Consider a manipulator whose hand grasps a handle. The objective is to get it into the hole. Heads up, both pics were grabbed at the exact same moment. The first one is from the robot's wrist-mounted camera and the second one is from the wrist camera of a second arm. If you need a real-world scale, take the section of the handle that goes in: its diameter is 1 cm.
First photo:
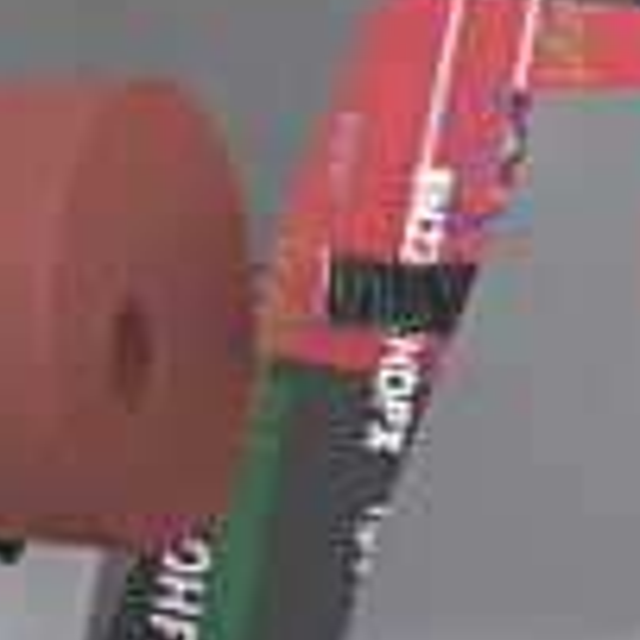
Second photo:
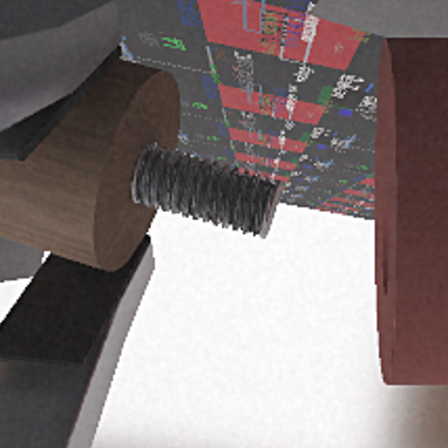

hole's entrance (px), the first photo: (139, 357)
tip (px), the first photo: (322, 289)
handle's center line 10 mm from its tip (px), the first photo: (422, 297)
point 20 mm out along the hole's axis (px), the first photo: (332, 362)
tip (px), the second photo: (273, 210)
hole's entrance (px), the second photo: (385, 247)
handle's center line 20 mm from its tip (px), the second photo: (148, 174)
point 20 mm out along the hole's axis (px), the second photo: (241, 247)
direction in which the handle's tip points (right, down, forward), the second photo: [0.96, 0.28, -0.01]
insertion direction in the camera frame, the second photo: [1.00, 0.00, -0.02]
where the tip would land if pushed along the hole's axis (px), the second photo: (381, 210)
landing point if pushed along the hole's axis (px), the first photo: (171, 287)
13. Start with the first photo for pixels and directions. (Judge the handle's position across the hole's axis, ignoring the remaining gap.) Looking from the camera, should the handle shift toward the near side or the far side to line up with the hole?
Near side
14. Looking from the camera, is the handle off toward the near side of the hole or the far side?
Far side
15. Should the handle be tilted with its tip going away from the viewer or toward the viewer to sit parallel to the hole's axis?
away
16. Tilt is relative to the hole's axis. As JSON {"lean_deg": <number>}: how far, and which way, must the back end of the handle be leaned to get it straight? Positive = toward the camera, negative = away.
{"lean_deg": 15}
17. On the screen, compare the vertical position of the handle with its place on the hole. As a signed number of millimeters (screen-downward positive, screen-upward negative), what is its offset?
-7.3 mm
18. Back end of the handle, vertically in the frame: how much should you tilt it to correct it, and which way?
5°, up
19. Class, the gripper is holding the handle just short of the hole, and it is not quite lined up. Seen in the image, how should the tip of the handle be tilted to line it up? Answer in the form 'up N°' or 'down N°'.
down 5°
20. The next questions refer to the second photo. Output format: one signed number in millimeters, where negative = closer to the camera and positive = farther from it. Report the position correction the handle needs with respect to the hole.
-9.1
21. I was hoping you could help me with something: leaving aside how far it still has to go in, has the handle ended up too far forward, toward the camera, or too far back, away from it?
back
